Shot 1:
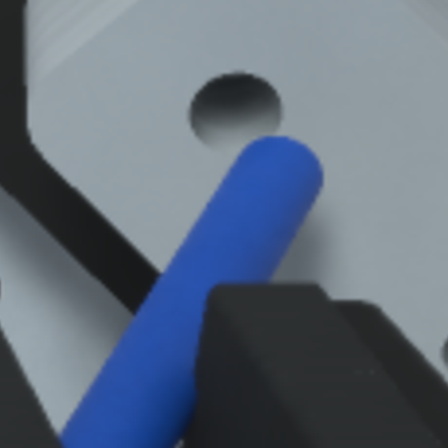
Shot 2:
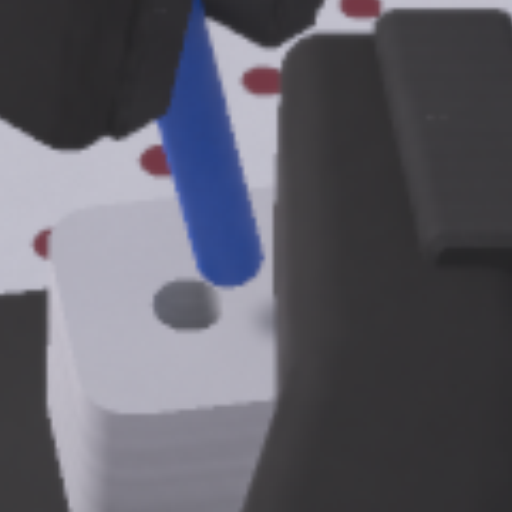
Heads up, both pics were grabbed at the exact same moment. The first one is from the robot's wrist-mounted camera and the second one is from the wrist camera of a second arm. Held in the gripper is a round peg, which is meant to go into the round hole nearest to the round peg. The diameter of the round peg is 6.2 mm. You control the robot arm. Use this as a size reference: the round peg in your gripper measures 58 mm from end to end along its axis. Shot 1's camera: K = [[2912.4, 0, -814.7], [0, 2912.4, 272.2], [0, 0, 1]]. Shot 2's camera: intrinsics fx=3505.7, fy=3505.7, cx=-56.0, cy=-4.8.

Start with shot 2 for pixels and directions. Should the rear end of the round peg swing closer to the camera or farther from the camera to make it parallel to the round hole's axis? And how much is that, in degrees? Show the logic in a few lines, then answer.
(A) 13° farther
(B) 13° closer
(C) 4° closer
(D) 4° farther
Leading end at [230, 259]
30 mm back along its center line: [182, 78]
If it were straight, that would be at [244, 17]
The difference has a component of 53.7 px closer to the camera
At about 8.12 px/mm, that's 53.7 / 8.12 = 6.6 mm
Its rear end leans asin(6.6 / 30) = 13° that way, so its leading end points farther from the camera
Answer: A
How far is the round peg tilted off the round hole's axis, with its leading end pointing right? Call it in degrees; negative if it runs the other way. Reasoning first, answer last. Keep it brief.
Leading end at [230, 259]
30 mm back along its center line: [182, 78]
If it were straight, that would be at [244, 17]
The difference has a component of 58.9 px left
At about 11.88 px/mm, that's 58.9 / 11.88 = 5.0 mm
Its rear end leans asin(5.0 / 30) = 10° that way, so its leading end points right
Answer: 10
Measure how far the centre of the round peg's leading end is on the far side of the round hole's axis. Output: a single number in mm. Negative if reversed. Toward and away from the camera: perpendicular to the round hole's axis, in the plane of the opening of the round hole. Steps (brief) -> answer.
Shot 2: leading end at [230, 259], round hole at [188, 305]
Shot 1: leading end at [279, 174], round hole at [235, 113]
Let g be the gap along the axis, d the offset away from shot 2's camera, and s the offset to the right in shot 2
s ≈ 3.6 mm
In shot 2 it looks 4.3 mm out along the axis: 0.68 g + 0.74 d - 0.01 s = 4.3
In shot 1 it looks 2.2 mm across the axis (right is positive): 0.95 d + 0.31 s = 2.2
Solving: g = 5.1 mm, d = 1.1 mm
Answer: 1.1
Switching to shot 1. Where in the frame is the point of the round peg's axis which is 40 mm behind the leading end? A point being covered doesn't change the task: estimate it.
[141, 403]
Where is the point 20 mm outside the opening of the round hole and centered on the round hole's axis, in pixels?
[255, 227]
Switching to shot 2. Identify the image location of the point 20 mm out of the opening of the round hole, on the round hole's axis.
[195, 150]
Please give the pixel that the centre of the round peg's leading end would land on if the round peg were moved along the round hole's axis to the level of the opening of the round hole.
[228, 298]
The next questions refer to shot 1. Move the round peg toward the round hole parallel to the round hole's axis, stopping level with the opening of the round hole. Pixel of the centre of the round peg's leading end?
[273, 146]
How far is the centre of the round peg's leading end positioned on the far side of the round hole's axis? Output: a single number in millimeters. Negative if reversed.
3.1
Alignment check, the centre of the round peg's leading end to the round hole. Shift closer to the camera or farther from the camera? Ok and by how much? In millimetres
closer, 3.1 mm
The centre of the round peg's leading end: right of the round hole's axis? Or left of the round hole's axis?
right
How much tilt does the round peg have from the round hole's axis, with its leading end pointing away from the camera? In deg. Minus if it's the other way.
5
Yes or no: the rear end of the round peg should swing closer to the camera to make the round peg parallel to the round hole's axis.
no
